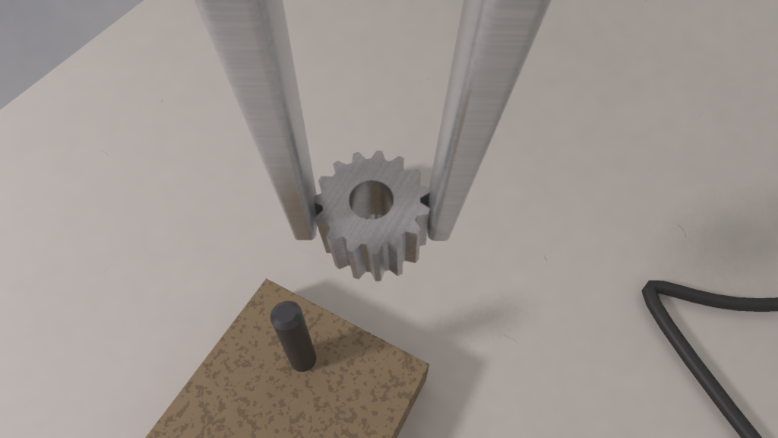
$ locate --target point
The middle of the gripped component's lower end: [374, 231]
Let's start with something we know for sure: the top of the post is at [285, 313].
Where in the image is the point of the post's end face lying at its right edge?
[295, 310]

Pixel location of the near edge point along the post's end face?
[286, 322]

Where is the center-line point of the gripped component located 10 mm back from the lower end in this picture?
[373, 216]

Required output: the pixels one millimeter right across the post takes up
2.9

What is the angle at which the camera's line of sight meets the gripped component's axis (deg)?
26

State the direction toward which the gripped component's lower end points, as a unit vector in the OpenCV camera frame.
[0.02, 0.45, 0.89]

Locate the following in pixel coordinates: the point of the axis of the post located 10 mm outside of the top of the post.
[280, 300]

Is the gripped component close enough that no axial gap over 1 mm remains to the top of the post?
no

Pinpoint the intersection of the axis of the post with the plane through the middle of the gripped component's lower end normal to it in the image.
[263, 255]

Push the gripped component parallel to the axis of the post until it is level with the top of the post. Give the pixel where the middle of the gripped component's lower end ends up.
[376, 292]

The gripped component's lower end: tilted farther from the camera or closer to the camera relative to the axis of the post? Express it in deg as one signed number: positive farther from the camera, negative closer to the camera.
+7

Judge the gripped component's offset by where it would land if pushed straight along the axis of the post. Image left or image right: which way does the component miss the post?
Image right

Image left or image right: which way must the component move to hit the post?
Image left

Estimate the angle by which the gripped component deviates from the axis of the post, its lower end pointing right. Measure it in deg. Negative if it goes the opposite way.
+3
